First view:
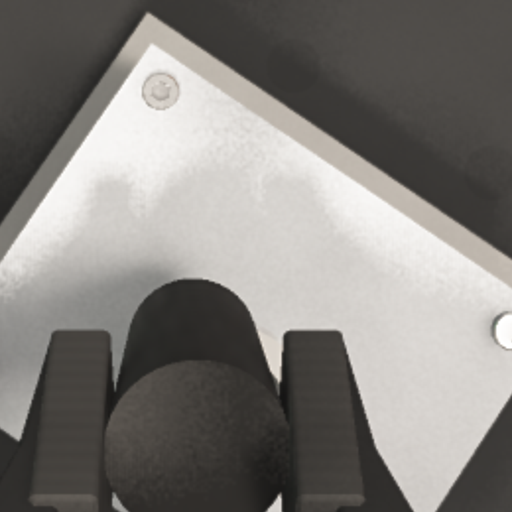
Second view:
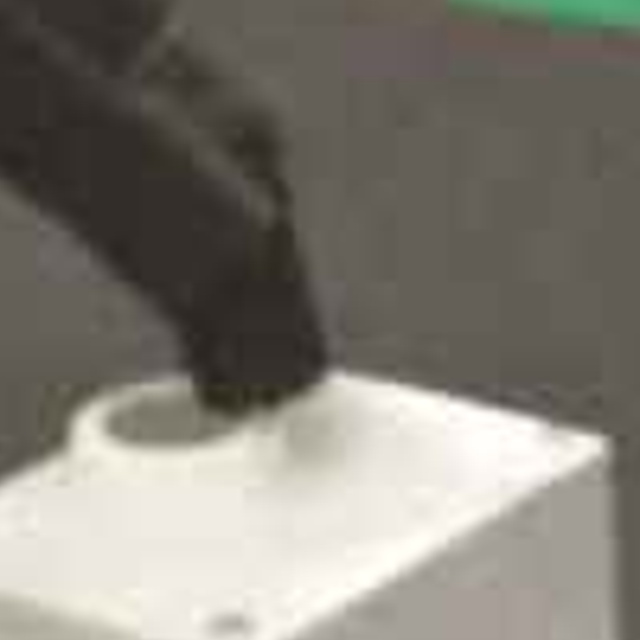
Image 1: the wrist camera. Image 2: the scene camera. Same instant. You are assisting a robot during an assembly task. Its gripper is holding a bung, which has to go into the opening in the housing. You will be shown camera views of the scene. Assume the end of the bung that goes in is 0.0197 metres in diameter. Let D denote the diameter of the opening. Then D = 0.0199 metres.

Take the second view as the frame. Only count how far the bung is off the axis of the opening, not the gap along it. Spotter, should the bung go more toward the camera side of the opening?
Yes
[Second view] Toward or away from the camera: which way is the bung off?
Away from the camera
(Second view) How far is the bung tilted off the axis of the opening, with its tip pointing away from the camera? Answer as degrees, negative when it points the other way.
-1
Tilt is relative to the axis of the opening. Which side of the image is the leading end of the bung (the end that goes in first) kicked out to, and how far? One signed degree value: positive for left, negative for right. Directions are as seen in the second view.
-11°
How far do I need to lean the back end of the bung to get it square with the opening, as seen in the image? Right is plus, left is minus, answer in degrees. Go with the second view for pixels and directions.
11°
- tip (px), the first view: (192, 340)
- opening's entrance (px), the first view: (220, 419)
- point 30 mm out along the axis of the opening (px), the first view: (228, 471)
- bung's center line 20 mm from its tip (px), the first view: (195, 393)
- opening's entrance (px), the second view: (176, 421)
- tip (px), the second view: (264, 384)
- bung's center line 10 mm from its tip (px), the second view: (244, 316)
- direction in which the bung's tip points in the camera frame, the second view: [0.28, 0.89, 0.36]
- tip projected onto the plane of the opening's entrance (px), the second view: (266, 406)
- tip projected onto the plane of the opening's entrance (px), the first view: (192, 338)
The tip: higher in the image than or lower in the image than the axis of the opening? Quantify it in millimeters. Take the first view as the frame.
11.6 mm higher
